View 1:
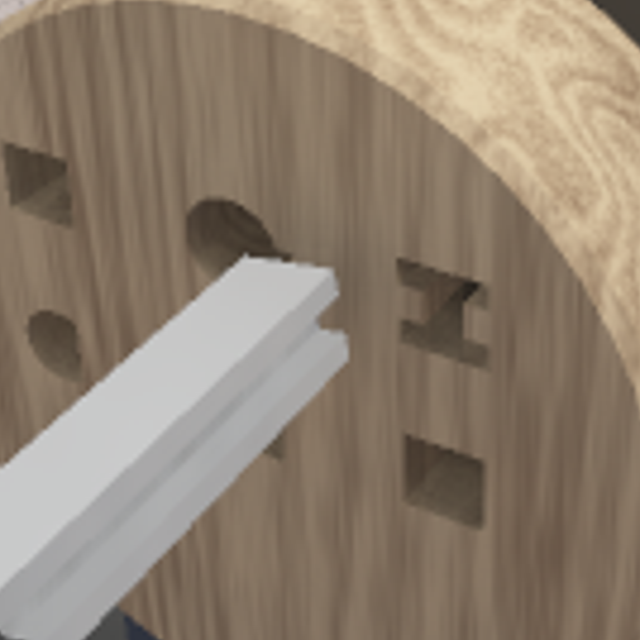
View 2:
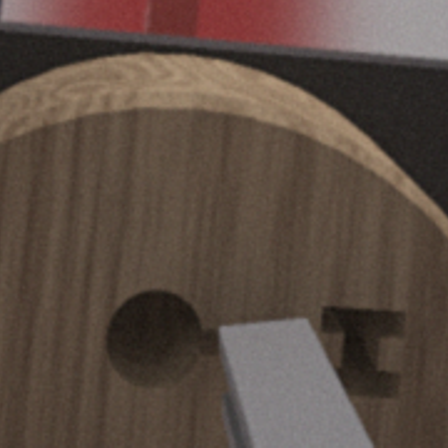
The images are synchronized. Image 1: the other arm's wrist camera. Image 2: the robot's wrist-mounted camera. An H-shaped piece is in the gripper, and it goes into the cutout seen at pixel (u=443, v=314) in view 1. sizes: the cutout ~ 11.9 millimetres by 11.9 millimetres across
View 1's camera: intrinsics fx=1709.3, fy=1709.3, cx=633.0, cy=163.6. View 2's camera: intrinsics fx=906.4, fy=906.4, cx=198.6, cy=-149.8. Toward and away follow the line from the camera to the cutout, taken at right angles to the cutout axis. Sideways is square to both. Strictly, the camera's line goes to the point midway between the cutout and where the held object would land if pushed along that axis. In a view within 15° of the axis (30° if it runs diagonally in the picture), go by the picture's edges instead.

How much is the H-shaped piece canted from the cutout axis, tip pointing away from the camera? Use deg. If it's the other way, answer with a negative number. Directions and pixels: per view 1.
+2
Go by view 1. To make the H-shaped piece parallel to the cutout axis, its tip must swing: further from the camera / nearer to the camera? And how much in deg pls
Nearer, 2°
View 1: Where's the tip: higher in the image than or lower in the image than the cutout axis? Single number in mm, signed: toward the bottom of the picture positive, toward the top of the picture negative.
-12.0
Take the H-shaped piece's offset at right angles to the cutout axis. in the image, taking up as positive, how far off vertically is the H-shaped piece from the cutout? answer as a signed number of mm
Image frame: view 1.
+12.0 mm
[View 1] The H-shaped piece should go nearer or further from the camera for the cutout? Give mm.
Nearer, 8.2 mm.
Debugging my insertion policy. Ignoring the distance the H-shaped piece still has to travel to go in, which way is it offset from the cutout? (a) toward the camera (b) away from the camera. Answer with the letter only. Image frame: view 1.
b
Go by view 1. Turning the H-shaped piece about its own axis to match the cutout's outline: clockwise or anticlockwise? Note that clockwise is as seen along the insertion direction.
Clockwise
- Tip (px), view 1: [297, 307]
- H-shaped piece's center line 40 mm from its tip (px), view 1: [68, 527]
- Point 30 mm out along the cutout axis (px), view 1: [293, 470]
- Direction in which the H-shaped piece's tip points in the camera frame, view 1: [0.37, -0.44, 0.82]
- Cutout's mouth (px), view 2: [360, 352]
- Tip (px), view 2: [265, 368]
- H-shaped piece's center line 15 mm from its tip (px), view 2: [289, 435]
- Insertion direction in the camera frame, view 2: [-0.08, 0.06, 1.00]
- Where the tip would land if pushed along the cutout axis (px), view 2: [257, 341]
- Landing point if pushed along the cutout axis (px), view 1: [332, 275]
